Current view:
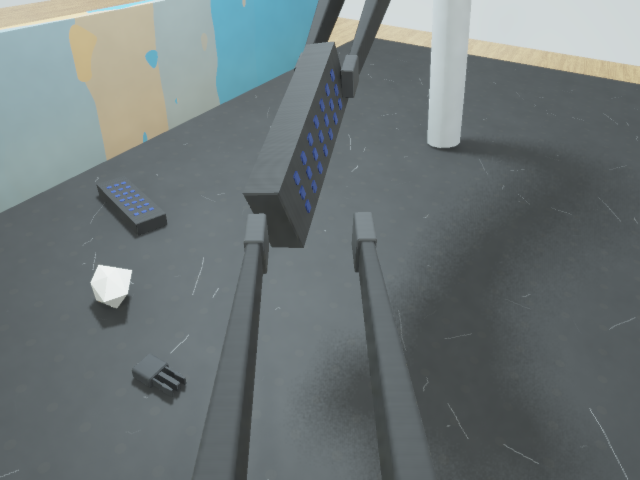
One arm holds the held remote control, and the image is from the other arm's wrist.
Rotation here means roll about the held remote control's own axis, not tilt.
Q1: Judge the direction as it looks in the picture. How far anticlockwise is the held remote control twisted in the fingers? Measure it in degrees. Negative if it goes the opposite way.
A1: 10
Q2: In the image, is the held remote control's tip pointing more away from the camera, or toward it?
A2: toward
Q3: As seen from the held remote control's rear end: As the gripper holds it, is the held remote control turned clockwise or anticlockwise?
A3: clockwise
